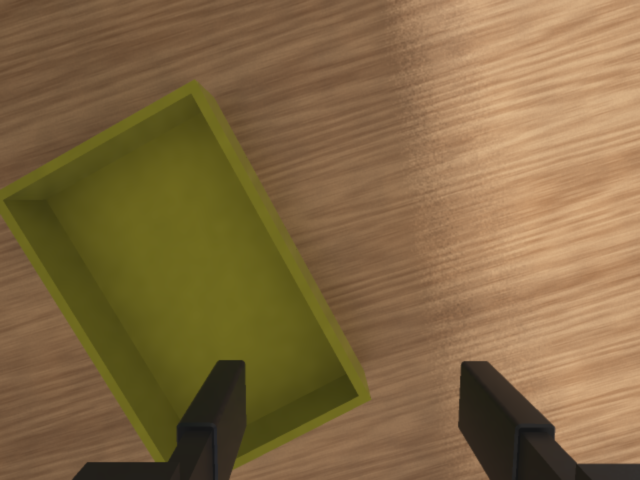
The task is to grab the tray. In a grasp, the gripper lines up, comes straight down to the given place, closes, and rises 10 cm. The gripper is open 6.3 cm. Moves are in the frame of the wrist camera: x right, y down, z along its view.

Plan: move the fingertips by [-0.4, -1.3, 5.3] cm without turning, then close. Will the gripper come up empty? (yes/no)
no
